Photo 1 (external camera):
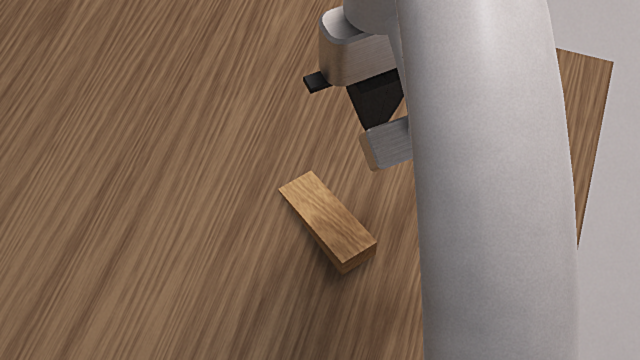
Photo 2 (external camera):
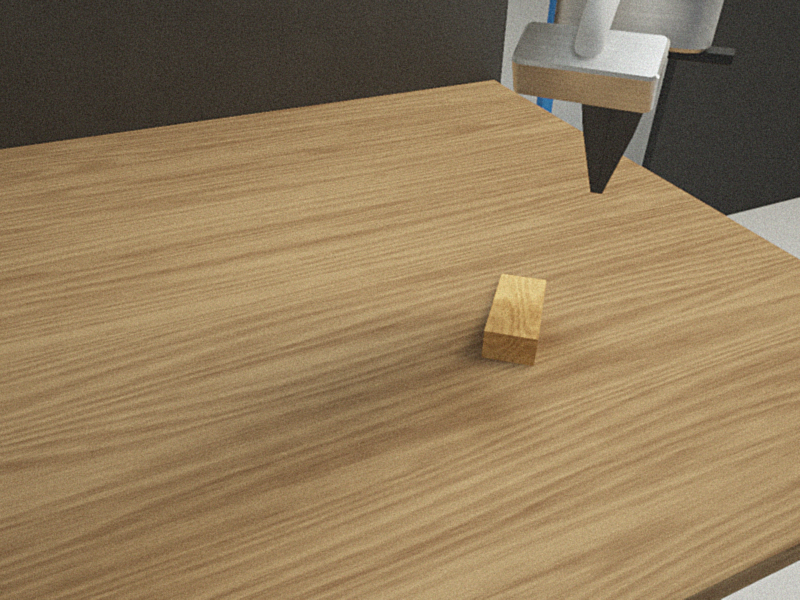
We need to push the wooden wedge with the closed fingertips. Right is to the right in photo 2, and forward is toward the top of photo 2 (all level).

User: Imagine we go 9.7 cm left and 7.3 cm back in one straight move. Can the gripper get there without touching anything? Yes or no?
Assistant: Yes
